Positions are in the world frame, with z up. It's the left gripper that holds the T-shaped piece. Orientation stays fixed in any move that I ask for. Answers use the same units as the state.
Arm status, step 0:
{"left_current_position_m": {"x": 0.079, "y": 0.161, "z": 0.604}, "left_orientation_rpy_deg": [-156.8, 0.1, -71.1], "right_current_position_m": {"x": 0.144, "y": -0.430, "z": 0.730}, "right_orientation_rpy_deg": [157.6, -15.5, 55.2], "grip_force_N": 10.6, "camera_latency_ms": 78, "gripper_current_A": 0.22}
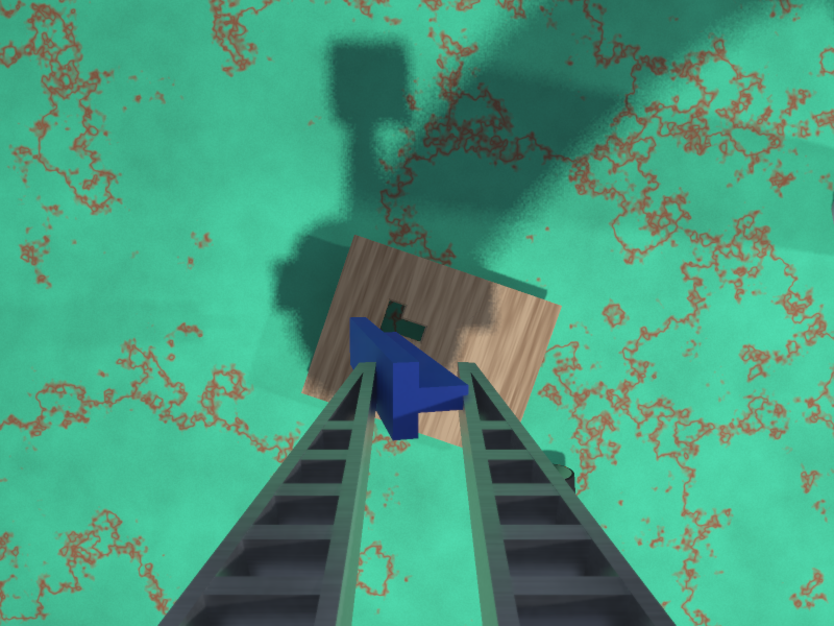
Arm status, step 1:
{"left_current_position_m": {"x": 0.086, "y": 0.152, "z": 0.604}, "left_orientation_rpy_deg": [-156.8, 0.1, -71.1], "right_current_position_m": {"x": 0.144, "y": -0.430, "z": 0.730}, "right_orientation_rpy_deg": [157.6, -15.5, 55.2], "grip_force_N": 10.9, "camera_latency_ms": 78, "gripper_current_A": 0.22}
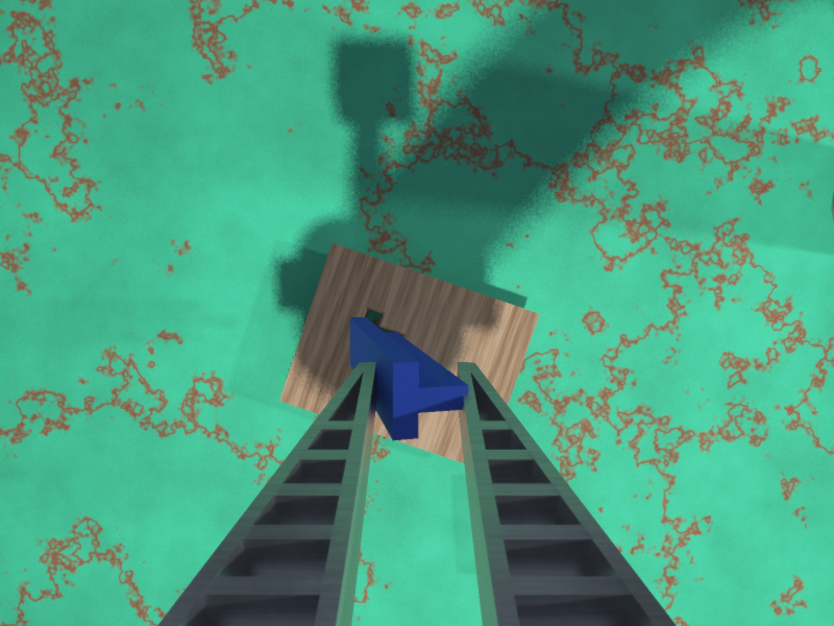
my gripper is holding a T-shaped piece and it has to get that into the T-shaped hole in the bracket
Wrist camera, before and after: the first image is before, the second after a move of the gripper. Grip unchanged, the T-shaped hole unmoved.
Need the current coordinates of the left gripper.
{"x": 0.086, "y": 0.152, "z": 0.604}
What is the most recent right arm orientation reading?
[157.6, -15.5, 55.2]
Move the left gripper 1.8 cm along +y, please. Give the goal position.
{"x": 0.086, "y": 0.170, "z": 0.604}
